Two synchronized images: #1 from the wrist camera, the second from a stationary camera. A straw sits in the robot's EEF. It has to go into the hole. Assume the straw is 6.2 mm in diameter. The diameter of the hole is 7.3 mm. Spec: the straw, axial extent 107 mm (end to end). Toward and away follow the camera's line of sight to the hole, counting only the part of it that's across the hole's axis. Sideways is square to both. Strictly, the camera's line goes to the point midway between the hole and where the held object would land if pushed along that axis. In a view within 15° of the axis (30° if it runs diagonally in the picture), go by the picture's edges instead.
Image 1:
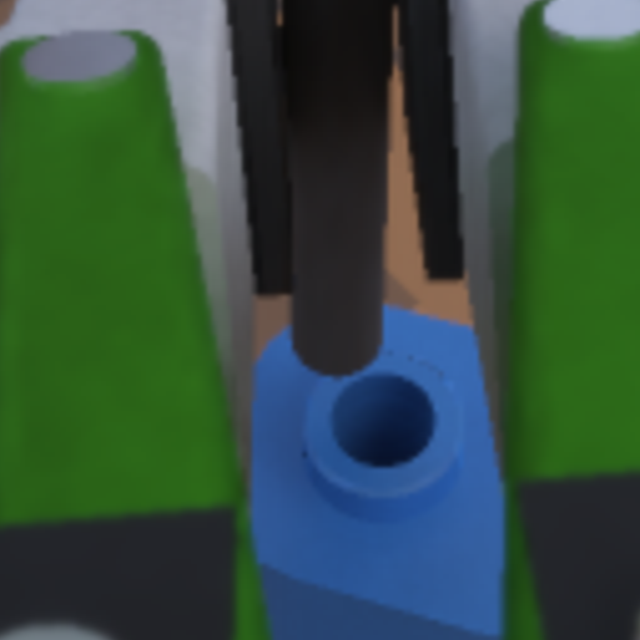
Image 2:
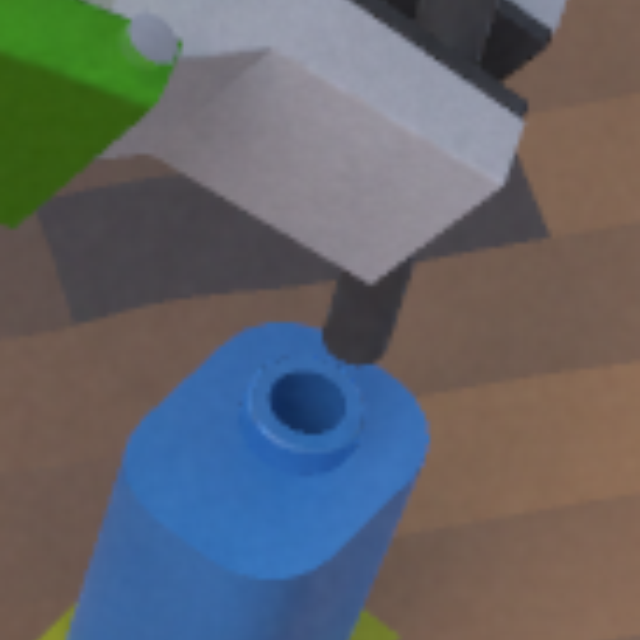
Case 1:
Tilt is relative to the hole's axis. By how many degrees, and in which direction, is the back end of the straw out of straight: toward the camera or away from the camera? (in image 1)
2.2°, toward the camera

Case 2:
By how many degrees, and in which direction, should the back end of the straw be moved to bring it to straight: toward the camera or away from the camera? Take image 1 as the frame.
2.2°, away from the camera

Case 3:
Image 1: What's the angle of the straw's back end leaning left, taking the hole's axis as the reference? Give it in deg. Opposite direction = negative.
-1.6

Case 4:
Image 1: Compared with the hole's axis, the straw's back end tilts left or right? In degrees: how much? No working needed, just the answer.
1.6° right

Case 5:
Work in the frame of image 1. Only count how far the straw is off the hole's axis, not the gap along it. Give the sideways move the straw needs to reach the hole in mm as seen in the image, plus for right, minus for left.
+2.9 mm

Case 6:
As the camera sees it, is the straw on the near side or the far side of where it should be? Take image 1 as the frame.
the far side

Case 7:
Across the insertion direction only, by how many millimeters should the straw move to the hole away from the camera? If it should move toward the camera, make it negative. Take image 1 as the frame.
-2.0 mm
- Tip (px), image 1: (336, 335)
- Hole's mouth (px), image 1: (383, 419)
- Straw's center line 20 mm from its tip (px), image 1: (337, 163)
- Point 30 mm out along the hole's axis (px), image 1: (376, 153)
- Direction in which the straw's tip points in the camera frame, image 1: [-0.02, 0.67, 0.75]
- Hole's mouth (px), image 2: (307, 402)
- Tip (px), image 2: (355, 338)
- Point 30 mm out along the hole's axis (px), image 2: (382, 202)
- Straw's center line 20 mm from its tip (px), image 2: (396, 205)
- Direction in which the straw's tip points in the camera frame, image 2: [0.01, 0.51, 0.86]
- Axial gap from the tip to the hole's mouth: 7.6 mm
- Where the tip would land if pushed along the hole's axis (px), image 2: (337, 386)
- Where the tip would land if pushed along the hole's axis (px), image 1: (339, 396)
